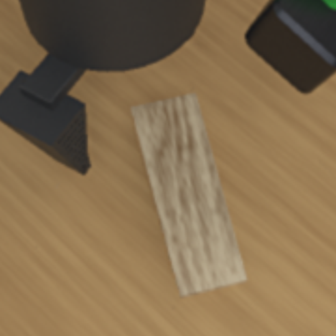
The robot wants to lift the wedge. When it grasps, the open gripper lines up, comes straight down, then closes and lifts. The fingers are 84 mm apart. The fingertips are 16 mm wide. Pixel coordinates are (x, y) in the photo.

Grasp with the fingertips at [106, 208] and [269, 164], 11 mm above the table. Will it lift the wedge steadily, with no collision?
Yes
